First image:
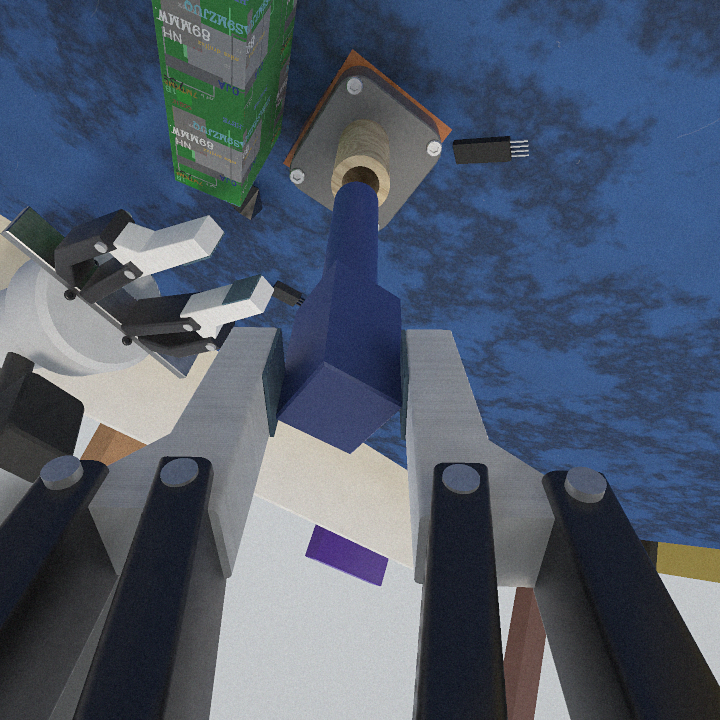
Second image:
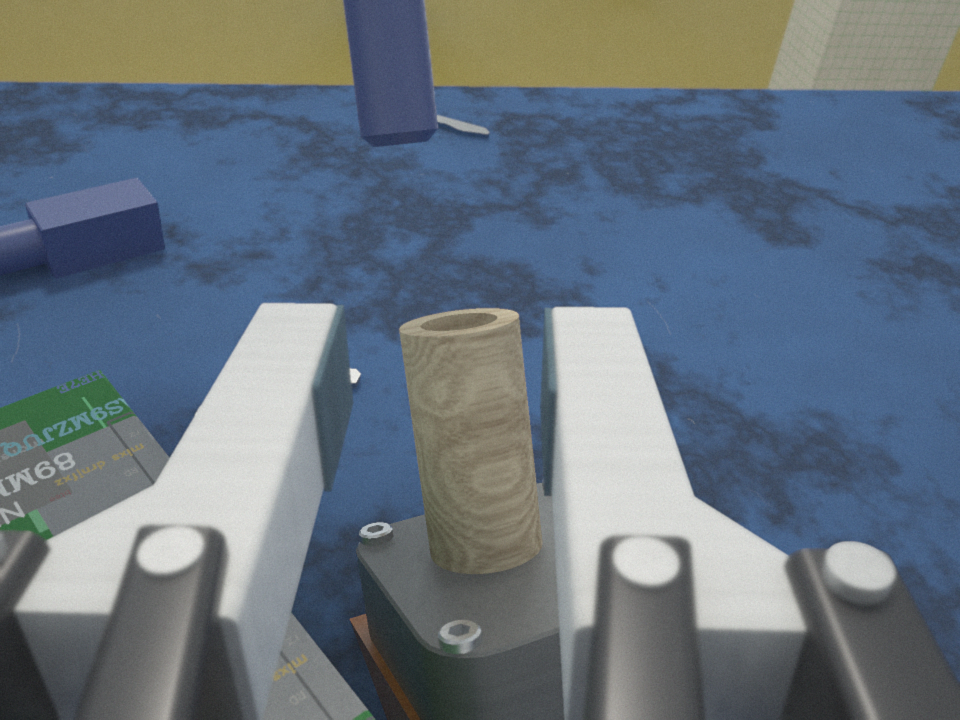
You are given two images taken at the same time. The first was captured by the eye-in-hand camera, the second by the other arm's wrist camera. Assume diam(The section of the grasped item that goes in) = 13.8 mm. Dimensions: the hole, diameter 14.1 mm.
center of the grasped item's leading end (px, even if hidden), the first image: (356, 200)
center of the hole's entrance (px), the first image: (360, 185)
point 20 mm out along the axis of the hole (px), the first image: (358, 207)
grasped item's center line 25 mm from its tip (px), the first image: (353, 238)
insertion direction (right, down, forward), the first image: [0.04, -0.64, 0.77]
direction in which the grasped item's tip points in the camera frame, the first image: [0.04, -0.65, 0.76]
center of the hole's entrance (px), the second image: (458, 321)
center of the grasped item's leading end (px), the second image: (400, 144)
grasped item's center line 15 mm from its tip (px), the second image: (390, 55)
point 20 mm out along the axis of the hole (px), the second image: (445, 210)
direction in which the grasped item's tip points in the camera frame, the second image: [0.10, 0.96, 0.25]
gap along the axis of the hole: 32.1 mm
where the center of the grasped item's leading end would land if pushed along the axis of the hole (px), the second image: (424, 321)
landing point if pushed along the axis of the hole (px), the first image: (360, 164)

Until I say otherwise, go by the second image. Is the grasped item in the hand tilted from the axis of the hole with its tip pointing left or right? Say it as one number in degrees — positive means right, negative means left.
-1

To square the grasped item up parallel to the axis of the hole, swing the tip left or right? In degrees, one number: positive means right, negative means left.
1

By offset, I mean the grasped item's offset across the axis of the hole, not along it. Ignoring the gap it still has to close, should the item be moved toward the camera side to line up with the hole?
Yes

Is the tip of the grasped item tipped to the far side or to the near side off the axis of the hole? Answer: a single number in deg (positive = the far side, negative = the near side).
0

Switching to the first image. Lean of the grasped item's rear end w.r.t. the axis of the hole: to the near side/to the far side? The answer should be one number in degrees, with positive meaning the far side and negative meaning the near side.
1
